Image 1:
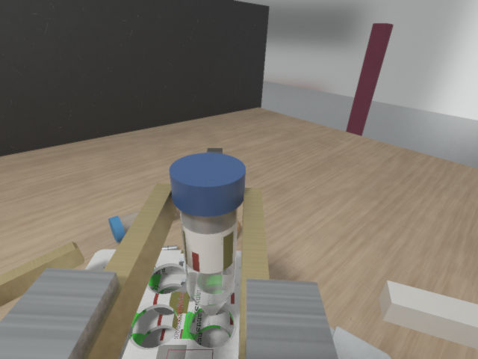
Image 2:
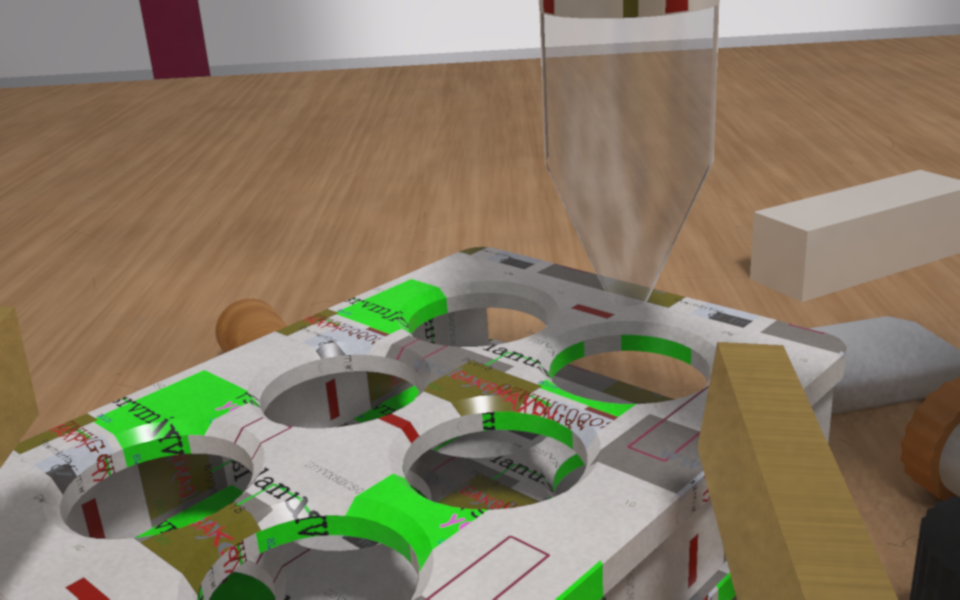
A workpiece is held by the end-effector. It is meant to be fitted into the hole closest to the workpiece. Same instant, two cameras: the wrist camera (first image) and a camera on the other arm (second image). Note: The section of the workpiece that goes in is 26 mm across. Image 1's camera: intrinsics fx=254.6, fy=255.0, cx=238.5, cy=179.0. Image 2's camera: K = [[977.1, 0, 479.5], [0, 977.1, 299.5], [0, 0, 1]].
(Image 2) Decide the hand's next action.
It's lined up and straight, so push it straight in.
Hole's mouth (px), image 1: (212, 322)
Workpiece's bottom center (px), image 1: (211, 310)
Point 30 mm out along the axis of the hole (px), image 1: (211, 290)
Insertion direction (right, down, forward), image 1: [-0.04, 0.87, 0.48]
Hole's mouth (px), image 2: (628, 359)
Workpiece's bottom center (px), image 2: (628, 297)
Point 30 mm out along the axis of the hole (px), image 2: (629, 189)
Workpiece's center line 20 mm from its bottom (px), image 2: (628, 181)
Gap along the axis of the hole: 11.3 mm
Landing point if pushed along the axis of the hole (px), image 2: (628, 359)
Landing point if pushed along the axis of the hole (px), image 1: (212, 322)
